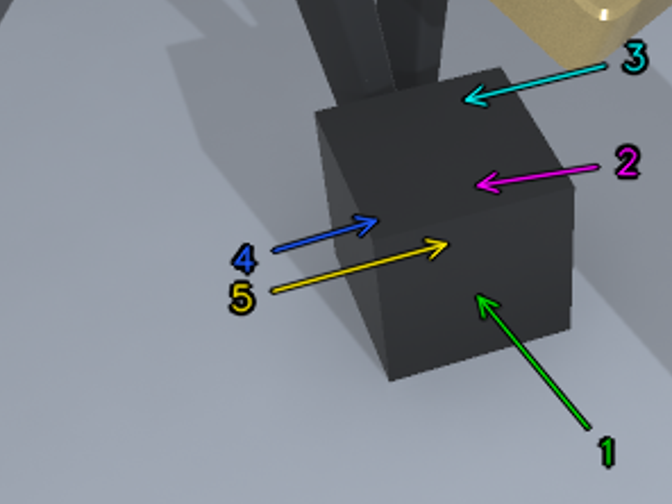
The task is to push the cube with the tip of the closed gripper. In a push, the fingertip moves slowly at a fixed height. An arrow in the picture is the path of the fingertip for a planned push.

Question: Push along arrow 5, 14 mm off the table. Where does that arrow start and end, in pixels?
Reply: From (273, 291) to (445, 244)

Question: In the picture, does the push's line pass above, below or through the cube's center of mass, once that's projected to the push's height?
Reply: Above it

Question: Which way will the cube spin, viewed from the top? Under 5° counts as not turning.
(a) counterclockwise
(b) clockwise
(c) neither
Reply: b
